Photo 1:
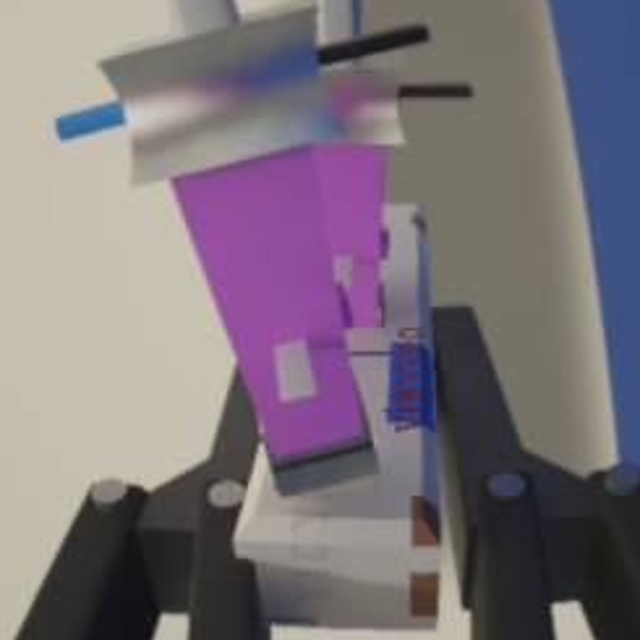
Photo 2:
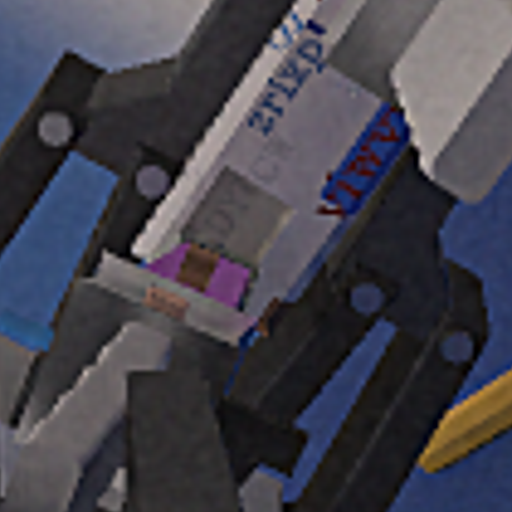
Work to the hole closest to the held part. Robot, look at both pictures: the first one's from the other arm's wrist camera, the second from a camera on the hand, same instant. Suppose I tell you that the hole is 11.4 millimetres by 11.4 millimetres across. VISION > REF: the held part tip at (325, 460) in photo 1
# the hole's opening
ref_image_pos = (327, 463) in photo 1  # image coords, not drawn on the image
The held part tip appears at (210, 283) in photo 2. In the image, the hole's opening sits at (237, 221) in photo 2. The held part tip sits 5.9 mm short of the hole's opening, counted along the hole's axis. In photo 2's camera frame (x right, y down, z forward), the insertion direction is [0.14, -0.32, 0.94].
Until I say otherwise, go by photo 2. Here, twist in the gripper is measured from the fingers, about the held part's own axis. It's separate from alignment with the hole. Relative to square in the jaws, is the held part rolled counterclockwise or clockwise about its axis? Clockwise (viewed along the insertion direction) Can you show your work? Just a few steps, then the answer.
Across its leading end, its midline runs from (175, 268) to (245, 299)
Square in the fingers, that would run from (172, 282) to (248, 285)
So it's rolled about 22° clockwise
Answer: clockwise
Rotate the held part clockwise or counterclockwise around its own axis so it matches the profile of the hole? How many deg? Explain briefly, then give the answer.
Across its leading end, its midline runs from (175, 268) to (245, 299)
Matched to the hole, that would run from (178, 261) to (242, 306)
So it's rolled about 12° counterclockwise
Answer: clockwise, 12°
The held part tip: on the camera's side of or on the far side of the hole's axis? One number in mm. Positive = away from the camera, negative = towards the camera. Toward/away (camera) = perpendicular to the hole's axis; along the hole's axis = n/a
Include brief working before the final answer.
Photo 2: leading end at (210, 283), hole at (237, 221)
Photo 1: leading end at (325, 460), hole at (327, 463)
Let g be the gap along the axis, d the offset away from photo 2's camera, and s the offset to the right in photo 2
s ≈ -2.9 mm
In photo 2 it looks 8.3 mm out along the axis: 0.33 g + 0.95 d + 0.02 s = 8.3
In photo 1 it looks 0.3 mm out along the axis: 0.81 g - 0.55 d + 0.22 s = 0.3
Solving: g = 5.8 mm, d = 6.8 mm
Answer: 6.8
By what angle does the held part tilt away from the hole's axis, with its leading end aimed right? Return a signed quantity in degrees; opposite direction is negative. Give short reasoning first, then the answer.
Leading end at (210, 283)
50 mm back along its center line: (117, 406)
If it were straight, that would be at (192, 461)
The difference has a component of 79.0 px left
At about 9.84 px/mm, that's 79.0 / 9.84 = 8.0 mm
Its rear end leans asin(8.0 / 50) = 9° that way, so its leading end points right
Answer: 9
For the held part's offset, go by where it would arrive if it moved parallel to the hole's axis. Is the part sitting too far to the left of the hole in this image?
Yes
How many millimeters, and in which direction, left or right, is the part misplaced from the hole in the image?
2.9 mm, left
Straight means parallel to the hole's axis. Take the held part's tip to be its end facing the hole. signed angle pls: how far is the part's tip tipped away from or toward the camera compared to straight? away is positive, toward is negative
+6°
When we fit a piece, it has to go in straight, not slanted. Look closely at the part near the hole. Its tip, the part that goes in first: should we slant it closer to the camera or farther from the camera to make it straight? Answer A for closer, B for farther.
A
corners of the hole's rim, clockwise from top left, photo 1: (286, 435), (376, 437), (372, 493), (273, 490)
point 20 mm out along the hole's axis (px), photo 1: (319, 314)
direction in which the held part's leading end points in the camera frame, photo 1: [0.21, 0.93, 0.28]
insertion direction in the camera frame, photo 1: [0.03, 0.95, 0.31]
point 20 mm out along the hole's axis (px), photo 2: (234, 275)
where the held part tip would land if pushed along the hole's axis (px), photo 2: (211, 267)
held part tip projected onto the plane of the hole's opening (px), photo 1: (327, 501)
